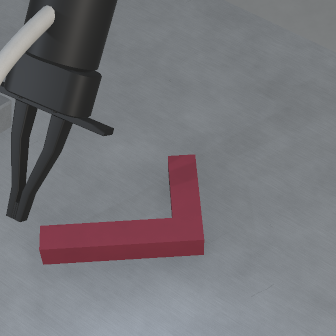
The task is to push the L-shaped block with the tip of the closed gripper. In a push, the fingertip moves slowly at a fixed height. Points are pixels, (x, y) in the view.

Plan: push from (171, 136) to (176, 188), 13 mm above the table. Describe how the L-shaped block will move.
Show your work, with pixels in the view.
In the view, it goes mostly down.
The center of mass is at (143, 224).
The push's line passes right of the center of mass.
Pushing down, right of the center of mass, turns it clockwise.
Answer: It slides, and turns clockwise by about 10° (seen from above).
